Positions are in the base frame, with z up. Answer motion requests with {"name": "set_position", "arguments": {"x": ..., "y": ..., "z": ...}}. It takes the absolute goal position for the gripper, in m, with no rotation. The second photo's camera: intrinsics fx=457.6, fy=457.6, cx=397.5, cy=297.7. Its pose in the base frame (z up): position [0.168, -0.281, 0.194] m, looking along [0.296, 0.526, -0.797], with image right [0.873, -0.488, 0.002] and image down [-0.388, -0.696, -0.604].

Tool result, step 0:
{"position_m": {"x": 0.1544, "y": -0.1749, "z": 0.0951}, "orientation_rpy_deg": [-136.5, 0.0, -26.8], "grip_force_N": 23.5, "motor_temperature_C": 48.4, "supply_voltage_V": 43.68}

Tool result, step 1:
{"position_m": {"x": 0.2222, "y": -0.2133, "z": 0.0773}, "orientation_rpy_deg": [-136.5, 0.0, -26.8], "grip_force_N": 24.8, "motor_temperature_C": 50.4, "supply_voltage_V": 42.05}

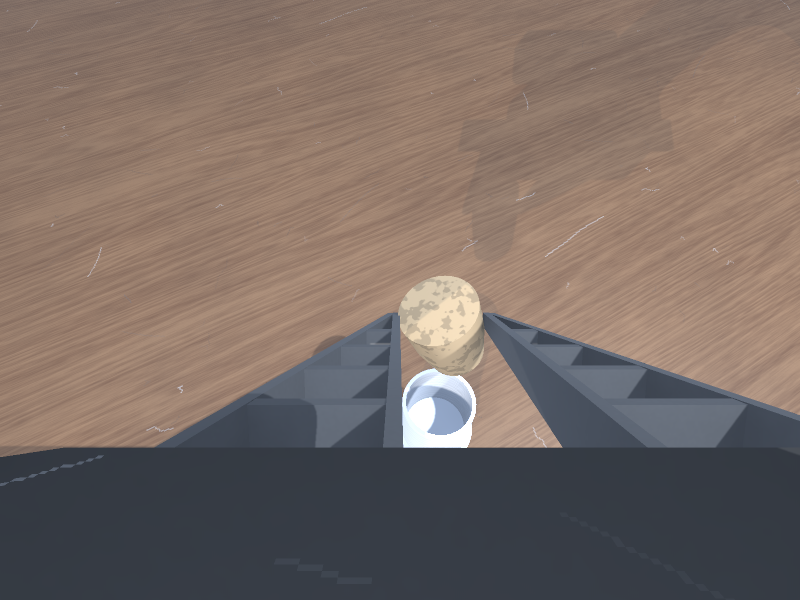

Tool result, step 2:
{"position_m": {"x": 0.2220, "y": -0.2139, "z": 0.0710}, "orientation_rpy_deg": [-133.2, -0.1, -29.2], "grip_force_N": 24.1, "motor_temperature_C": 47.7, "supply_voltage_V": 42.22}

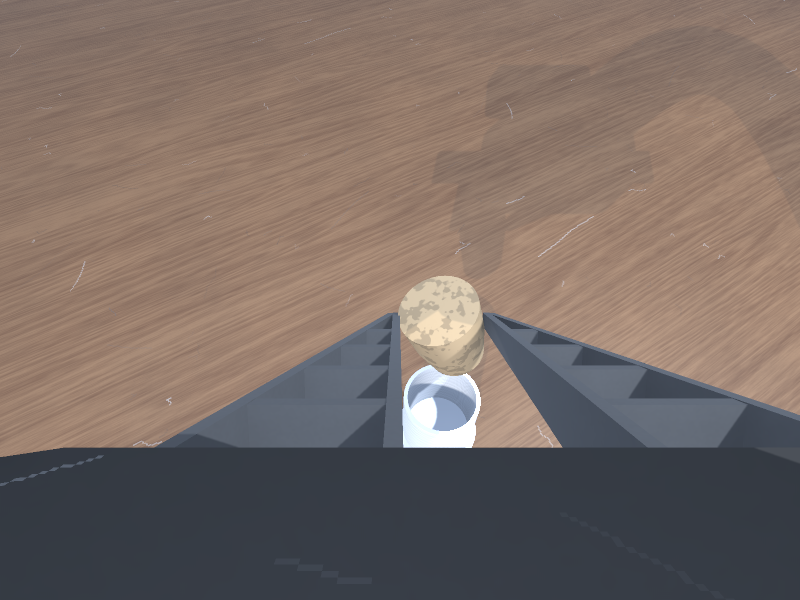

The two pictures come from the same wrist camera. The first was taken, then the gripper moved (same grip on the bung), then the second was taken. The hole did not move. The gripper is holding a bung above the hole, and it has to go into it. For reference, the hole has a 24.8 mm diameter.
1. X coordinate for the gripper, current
0.2220 m
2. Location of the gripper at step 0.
{"x": 0.1544, "y": -0.1749, "z": 0.0951}
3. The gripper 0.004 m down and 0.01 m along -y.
{"name": "set_position", "arguments": {"x": 0.2220, "y": -0.2239, "z": 0.0670}}
